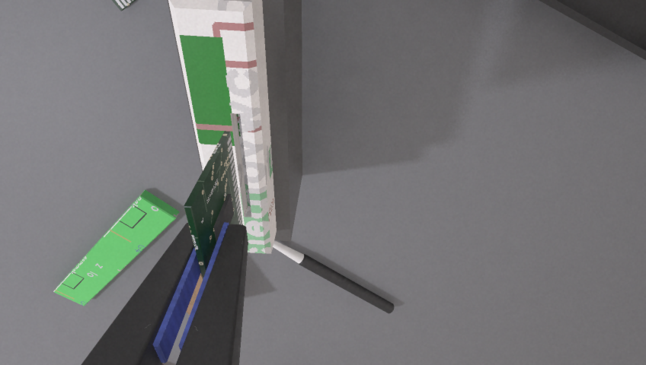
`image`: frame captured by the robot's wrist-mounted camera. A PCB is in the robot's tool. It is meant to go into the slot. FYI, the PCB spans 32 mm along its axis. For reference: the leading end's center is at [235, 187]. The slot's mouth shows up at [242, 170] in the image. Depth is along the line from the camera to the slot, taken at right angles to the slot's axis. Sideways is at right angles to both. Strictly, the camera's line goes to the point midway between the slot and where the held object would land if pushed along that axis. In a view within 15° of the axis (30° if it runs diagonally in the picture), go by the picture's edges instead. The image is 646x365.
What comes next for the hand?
It's lined up and straight, so slide it straight in.
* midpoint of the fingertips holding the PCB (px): [218, 230]
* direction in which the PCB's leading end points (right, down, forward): [0.04, -0.61, 0.79]
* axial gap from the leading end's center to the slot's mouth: 9.3 mm
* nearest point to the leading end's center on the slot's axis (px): [235, 188]
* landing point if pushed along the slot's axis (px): [242, 170]
